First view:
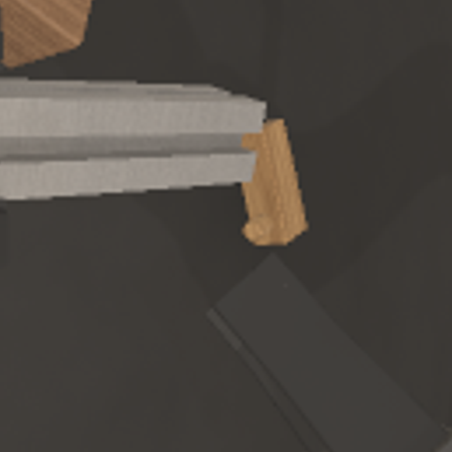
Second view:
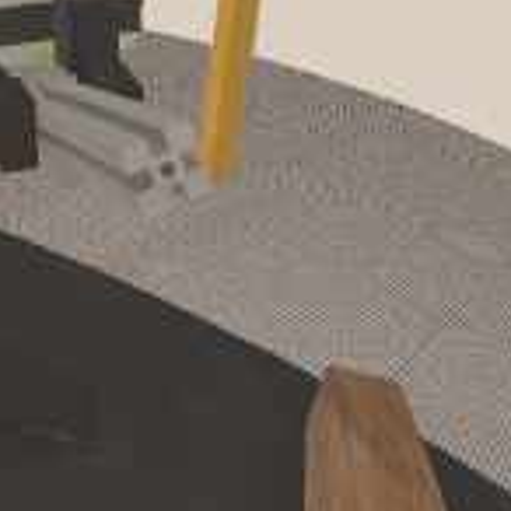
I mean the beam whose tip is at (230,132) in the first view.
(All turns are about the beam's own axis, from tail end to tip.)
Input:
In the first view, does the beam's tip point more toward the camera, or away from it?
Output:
Away
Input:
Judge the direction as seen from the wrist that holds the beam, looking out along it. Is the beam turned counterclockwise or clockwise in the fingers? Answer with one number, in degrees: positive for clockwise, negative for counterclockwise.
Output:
17
